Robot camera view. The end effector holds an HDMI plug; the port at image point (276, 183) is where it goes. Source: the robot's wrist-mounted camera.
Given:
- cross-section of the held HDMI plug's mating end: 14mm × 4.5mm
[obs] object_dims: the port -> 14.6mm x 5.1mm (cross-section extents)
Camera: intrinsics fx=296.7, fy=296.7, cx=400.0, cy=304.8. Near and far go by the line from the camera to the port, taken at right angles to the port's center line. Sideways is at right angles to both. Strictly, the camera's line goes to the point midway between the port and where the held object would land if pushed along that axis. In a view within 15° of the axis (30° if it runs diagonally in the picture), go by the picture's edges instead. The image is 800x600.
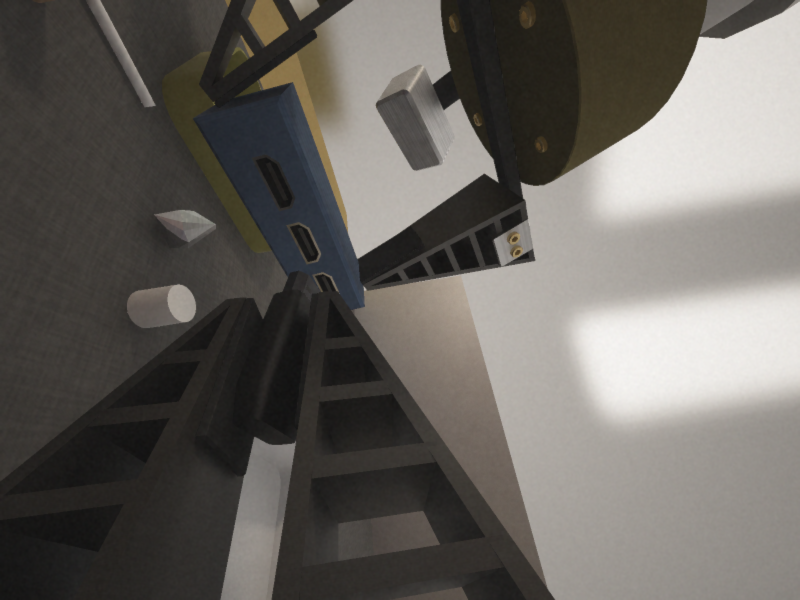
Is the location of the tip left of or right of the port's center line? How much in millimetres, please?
Right, 16 mm
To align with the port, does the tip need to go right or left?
Left
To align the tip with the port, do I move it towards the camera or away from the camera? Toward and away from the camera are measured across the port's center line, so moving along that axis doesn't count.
Towards
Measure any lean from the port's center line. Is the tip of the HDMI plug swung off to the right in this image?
Yes.
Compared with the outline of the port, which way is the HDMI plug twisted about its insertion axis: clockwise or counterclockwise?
It's twisted counterclockwise.
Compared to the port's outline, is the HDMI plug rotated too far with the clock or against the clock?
against
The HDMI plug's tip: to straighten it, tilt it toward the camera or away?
Away, by 6.7°.
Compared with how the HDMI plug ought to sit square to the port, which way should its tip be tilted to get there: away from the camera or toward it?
Away from the camera
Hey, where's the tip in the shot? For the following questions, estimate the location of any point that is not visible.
[310, 288]
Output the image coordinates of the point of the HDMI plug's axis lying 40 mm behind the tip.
[265, 432]
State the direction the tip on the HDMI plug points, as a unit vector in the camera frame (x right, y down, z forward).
[0.01, -0.73, 0.68]
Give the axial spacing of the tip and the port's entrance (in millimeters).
25 mm
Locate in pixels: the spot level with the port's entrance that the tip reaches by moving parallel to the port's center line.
[317, 242]
